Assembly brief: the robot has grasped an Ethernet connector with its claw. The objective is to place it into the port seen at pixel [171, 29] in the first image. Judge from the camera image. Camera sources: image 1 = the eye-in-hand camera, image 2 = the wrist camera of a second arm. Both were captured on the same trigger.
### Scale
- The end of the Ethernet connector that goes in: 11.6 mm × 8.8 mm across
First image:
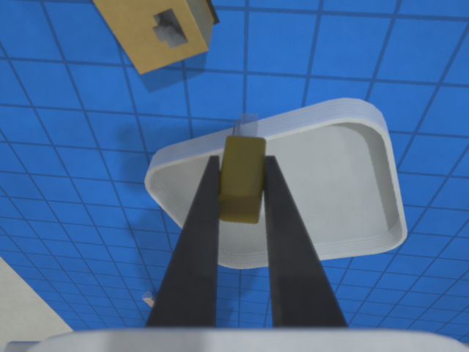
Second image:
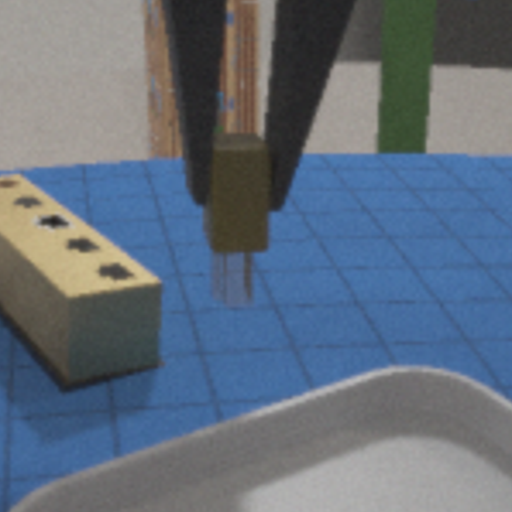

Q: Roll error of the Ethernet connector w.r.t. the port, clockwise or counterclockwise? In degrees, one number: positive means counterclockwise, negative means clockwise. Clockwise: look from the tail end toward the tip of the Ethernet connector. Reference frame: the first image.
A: -21

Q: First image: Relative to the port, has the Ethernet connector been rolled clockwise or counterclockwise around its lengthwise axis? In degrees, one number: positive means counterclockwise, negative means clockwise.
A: -21
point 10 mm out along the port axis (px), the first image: (166, 43)

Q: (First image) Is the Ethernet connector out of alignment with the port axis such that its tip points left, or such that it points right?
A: right

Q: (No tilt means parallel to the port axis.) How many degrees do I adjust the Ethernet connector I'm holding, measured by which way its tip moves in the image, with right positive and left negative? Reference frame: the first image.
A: -4°
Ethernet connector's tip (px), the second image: (234, 296)
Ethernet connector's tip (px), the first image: (248, 125)
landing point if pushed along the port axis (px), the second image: (232, 322)
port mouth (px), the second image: (116, 271)

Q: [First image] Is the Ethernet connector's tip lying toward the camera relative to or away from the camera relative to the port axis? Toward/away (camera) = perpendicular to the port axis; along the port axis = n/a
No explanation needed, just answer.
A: away

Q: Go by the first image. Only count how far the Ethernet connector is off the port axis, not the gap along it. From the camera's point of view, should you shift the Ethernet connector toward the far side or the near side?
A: The near side
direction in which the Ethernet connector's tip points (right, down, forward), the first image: [0.10, -0.74, 0.67]
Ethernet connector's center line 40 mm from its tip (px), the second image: (236, 144)

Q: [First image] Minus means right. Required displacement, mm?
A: 32.2 mm
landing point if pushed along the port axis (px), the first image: (249, 113)

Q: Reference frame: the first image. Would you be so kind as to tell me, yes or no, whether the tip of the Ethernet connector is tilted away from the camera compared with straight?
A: No

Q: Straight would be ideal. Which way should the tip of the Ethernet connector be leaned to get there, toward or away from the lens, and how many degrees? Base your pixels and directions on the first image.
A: Away from the lens, 2°
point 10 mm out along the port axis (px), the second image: (117, 238)
